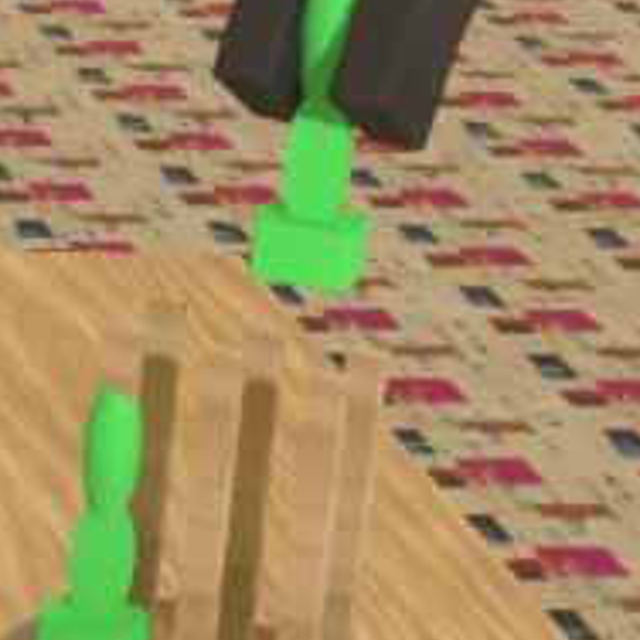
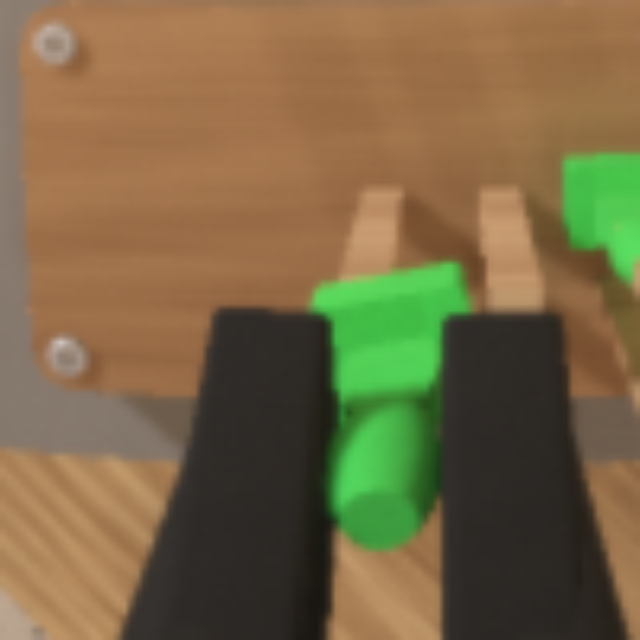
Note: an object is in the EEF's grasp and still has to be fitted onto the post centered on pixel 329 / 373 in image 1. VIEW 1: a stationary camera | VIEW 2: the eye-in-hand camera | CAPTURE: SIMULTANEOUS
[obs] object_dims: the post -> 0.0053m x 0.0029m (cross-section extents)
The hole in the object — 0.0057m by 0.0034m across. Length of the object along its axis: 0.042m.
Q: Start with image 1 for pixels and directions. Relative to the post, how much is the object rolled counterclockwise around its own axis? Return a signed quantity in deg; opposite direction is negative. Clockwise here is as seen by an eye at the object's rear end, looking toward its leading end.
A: 10.7

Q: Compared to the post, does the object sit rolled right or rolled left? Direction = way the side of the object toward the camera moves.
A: right

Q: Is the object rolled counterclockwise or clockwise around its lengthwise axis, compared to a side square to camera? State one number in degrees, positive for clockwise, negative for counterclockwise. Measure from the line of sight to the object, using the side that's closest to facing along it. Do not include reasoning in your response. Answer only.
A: 11.8

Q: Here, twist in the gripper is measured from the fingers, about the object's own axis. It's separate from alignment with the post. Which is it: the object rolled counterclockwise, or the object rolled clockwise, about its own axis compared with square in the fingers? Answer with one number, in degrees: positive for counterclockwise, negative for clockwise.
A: 11.6

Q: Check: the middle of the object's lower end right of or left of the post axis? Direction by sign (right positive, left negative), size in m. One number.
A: -0.0047
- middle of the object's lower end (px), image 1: (305, 275)
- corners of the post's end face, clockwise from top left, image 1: (307, 371), (316, 366), (351, 374), (343, 380)
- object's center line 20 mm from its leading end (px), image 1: (322, 131)
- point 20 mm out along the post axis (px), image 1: (346, 232)
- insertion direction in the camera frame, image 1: [-0.07, 0.93, 0.37]
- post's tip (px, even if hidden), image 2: (361, 306)
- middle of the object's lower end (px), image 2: (400, 329)
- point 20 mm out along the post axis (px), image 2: (347, 370)
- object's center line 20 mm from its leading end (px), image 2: (391, 403)
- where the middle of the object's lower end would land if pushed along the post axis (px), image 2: (404, 290)
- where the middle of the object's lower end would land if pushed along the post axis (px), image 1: (294, 369)
